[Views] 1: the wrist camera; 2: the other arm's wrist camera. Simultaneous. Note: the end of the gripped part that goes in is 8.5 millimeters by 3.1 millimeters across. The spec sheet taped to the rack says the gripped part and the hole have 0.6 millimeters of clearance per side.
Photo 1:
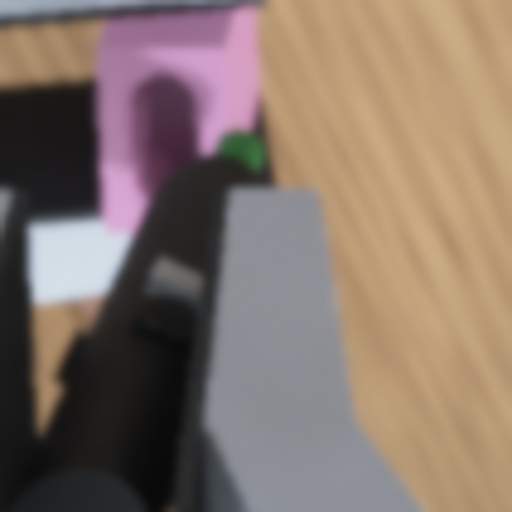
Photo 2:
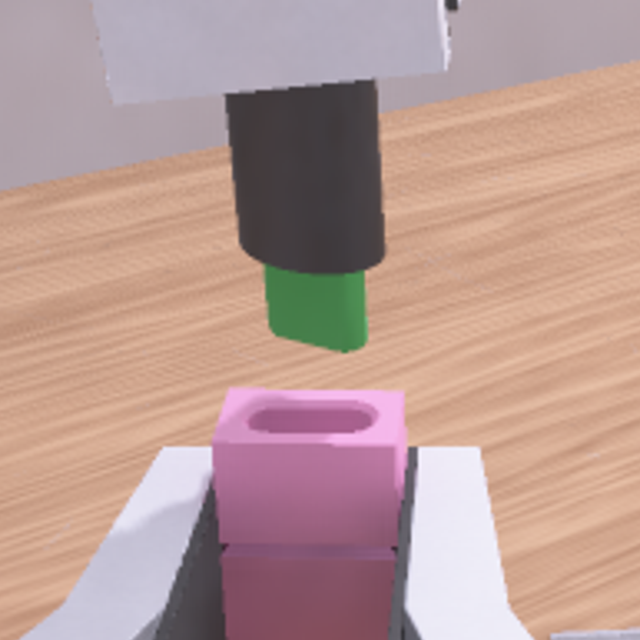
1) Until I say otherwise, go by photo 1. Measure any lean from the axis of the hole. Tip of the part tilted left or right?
Right
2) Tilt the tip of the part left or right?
Left
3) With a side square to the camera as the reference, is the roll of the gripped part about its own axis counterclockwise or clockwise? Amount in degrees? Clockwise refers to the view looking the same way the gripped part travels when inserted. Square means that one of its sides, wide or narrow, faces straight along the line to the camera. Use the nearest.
2.6 degrees clockwise
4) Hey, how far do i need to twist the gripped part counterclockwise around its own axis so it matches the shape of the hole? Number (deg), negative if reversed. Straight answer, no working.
24.0
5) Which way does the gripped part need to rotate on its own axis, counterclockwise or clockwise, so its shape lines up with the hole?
Counterclockwise
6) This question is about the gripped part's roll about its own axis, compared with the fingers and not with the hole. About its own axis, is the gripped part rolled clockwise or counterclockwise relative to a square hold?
Clockwise
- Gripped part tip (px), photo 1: x=225, y=180
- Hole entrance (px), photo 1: x=164, y=143
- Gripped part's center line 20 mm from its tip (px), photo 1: x=163, y=329
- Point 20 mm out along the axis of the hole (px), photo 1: x=126, y=289
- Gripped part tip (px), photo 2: x=318, y=335
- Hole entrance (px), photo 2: x=310, y=416
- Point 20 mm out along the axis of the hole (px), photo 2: x=297, y=170
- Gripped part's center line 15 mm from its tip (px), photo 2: x=305, y=159
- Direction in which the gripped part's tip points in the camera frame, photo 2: [0.03, 0.86, 0.51]
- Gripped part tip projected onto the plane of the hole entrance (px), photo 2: x=320, y=388
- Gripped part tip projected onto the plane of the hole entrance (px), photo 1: x=231, y=149
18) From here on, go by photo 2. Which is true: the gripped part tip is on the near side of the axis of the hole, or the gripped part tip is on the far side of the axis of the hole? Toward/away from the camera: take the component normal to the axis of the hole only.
Far side
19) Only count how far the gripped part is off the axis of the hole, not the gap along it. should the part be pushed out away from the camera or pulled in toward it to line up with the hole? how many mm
pulled in toward the camera, 4.4 mm
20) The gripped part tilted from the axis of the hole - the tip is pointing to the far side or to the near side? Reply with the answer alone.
Far side
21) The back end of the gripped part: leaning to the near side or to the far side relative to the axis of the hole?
Near side
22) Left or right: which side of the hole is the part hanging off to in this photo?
right
